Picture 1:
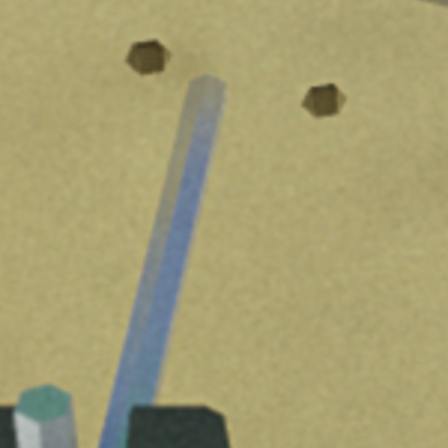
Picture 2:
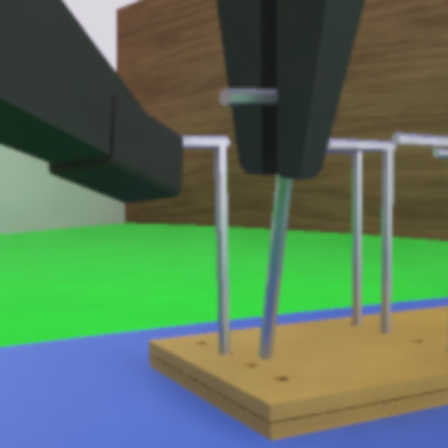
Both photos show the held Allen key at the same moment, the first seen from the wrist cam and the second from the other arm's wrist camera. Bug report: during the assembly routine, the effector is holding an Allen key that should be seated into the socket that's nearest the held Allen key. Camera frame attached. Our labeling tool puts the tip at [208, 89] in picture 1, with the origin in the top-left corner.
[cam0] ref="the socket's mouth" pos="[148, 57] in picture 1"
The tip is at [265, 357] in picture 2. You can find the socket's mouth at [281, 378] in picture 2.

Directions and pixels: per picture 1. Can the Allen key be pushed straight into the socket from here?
Not yet. Swing the Allen key's back end 12° to the right and 4° further from the camera, pivoting on its tip. Twist it 22° clockwise, as seen from its back end. Move the Allen key 4 mm to the left. Then guide it straight in.
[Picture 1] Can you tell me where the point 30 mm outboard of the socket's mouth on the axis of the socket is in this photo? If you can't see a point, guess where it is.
[170, 330]
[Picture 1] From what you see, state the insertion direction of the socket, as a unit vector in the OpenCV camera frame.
[-0.13, -0.75, 0.65]
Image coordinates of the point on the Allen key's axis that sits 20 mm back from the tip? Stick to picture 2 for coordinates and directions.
[274, 273]
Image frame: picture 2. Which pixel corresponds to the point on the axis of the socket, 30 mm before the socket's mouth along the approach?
[279, 244]
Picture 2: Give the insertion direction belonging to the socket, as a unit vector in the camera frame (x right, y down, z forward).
[0.01, 0.97, 0.25]
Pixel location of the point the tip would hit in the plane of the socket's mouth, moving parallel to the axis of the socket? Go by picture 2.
[265, 375]
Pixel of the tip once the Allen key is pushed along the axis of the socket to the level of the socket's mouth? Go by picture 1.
[205, 52]
